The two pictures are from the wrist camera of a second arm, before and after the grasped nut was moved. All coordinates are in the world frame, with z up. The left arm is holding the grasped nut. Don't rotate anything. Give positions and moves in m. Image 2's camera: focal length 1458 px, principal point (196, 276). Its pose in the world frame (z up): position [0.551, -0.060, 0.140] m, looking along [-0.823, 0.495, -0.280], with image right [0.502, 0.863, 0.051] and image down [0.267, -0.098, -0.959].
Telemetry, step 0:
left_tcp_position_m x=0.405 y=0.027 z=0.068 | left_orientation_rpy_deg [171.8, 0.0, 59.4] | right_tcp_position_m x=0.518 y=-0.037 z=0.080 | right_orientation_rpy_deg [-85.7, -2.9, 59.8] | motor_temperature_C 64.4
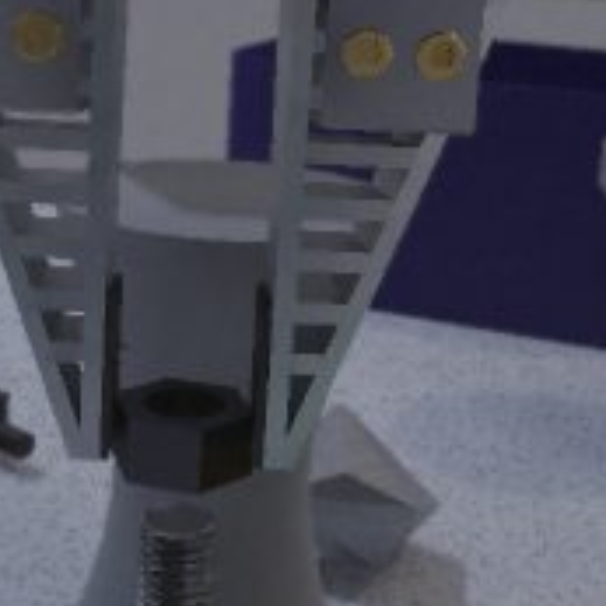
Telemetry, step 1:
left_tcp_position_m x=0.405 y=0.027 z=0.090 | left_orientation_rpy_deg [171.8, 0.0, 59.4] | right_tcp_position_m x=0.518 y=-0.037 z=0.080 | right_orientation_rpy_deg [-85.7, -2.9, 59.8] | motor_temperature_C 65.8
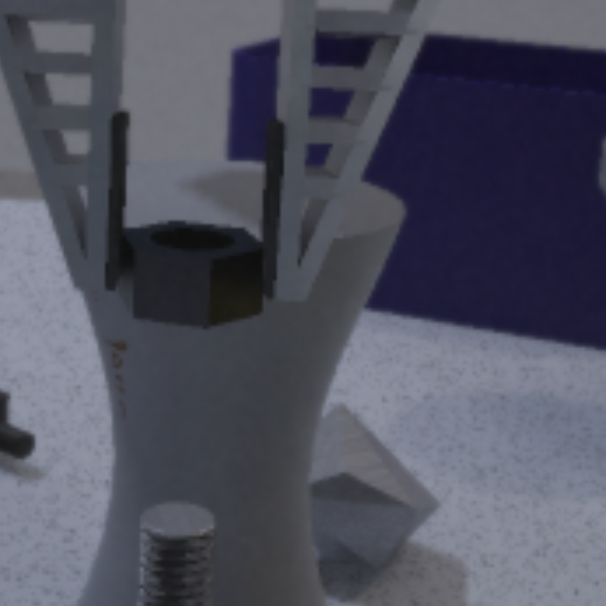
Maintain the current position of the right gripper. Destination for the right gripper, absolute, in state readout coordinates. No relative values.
x=0.518 y=-0.037 z=0.080
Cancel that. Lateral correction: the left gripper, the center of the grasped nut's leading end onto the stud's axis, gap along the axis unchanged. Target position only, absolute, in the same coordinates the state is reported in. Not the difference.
x=0.405 y=0.027 z=0.090
